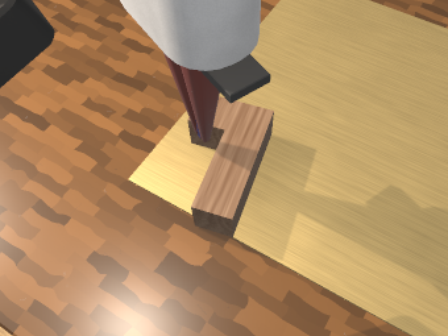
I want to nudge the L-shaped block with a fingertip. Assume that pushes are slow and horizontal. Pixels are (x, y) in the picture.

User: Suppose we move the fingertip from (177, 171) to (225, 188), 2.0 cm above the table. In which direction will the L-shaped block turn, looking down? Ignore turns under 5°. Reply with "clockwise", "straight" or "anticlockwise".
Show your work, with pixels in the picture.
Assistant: In the picture, it goes mostly right.
The center of mass is at (230, 156). Projected to the push's height, it's at (229, 152).
The push's line passes below the center of mass.
Pushing right, below the center of mass, turns it counterclockwise.
Answer: anticlockwise
